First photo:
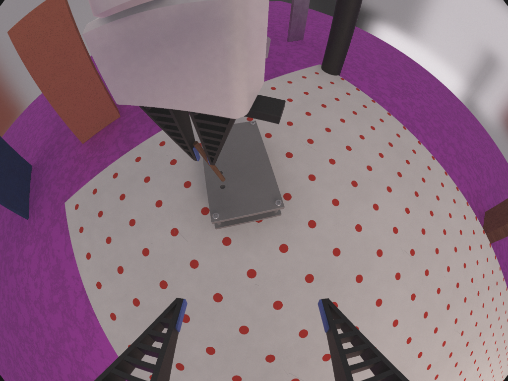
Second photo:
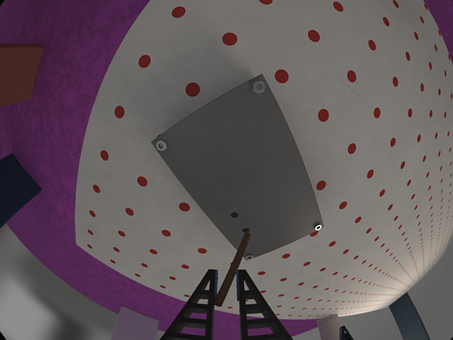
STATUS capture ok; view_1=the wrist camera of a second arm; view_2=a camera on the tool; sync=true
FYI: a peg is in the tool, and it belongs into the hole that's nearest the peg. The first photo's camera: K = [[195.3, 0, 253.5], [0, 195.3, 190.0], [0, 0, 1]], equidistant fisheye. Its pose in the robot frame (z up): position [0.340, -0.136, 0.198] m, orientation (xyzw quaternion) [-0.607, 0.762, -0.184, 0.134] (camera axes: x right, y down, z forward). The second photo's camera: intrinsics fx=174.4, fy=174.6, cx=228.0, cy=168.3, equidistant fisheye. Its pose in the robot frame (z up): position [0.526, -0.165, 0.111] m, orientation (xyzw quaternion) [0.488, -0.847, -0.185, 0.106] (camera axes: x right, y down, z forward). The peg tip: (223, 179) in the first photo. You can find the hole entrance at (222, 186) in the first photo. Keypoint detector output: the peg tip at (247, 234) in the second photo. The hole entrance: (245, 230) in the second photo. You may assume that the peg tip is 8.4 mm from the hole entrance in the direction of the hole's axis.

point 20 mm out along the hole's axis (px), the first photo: (220, 177)
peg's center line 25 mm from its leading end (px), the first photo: (211, 164)
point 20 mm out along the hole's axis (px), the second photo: (248, 250)
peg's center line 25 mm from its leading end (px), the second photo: (236, 262)
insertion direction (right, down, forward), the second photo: [0.00, -0.42, 0.91]
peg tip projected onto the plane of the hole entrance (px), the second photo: (246, 226)
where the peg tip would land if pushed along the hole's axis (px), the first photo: (224, 183)

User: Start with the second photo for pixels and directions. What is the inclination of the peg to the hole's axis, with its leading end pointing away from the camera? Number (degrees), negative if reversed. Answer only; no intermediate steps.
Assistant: 3.0

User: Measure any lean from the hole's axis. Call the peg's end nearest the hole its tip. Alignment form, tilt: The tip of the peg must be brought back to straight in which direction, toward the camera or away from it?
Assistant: The tip must be brought back 3.0° toward the camera.

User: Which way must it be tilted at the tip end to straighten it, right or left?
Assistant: left

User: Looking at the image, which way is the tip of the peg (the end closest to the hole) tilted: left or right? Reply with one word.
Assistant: right

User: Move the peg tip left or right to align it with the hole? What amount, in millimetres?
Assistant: 0.9 mm left

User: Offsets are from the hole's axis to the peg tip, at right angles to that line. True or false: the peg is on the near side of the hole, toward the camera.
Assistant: True

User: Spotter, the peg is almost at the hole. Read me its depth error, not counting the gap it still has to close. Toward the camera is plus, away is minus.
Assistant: +3.8 mm
